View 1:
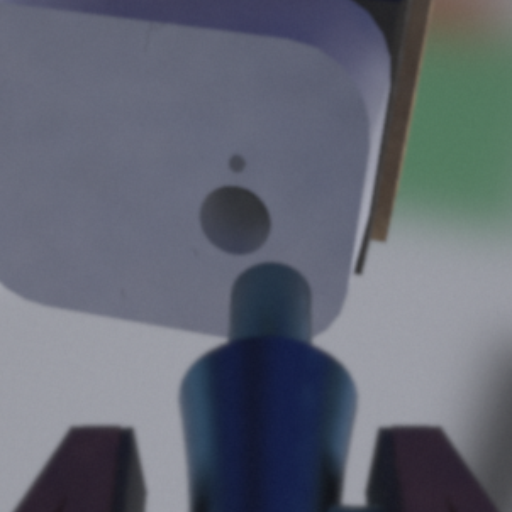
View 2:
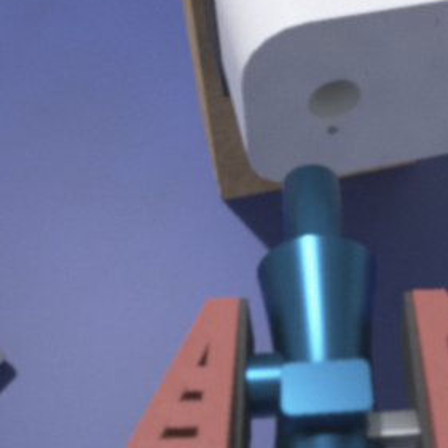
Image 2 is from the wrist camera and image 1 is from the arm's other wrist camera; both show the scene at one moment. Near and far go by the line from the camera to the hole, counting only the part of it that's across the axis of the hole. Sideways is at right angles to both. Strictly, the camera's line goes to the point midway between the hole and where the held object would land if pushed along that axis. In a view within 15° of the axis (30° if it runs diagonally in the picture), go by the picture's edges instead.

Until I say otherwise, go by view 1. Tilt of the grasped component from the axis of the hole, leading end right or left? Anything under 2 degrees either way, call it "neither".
Left
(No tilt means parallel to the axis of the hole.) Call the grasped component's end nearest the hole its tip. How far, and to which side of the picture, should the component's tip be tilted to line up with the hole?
13° to the right
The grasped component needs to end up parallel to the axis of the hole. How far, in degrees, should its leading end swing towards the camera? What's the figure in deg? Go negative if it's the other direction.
-2
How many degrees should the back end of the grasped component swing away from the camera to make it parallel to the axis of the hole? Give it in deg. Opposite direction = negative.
-2
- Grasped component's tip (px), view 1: [271, 293]
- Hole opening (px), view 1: [234, 221]
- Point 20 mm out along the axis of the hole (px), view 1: [190, 303]
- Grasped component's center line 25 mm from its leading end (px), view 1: [266, 468]
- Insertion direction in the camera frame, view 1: [0.22, -0.66, 0.72]
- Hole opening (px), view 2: [334, 100]
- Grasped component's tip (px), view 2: [310, 182]
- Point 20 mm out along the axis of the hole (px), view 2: [368, 197]
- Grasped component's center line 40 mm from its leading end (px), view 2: [327, 424]
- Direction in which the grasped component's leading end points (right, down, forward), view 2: [-0.06, -0.83, 0.56]
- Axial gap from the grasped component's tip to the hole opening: 15 mm
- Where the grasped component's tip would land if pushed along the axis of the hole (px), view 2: [288, 108]
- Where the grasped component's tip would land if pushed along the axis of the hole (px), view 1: [296, 231]
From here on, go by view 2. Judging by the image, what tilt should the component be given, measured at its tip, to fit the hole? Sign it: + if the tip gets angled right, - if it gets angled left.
-9°
